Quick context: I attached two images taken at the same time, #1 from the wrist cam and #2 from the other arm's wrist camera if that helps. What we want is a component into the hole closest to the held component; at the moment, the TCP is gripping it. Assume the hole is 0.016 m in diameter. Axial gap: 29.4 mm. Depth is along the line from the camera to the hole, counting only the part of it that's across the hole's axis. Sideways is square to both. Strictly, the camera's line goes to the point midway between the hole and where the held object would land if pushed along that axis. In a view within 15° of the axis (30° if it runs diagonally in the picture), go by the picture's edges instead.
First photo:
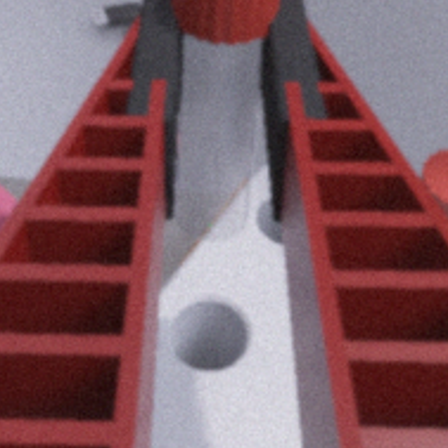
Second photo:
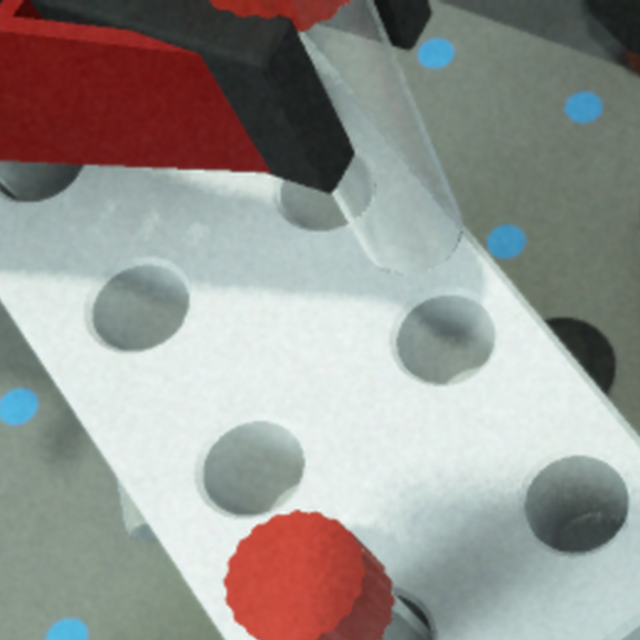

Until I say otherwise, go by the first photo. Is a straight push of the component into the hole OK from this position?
Not yet. Move the component 3.5 mm nearer to the camera. Then guide it straight in.

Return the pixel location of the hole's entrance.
(208, 331)

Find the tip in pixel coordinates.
(212, 215)

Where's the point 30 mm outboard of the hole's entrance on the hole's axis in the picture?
(212, 228)

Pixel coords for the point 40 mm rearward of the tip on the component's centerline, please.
(222, 44)

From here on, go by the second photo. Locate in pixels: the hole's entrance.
(444, 335)

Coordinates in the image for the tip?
(414, 234)

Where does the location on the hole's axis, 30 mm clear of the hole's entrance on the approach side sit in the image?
(389, 224)

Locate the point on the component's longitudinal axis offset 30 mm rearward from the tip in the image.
(338, 78)

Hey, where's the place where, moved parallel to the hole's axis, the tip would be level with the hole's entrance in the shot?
(464, 341)

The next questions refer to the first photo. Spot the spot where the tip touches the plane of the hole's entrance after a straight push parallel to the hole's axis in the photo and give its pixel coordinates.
(208, 316)

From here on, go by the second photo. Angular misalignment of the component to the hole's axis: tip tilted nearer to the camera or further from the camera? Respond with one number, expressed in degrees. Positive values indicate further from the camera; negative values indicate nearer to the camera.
0.6
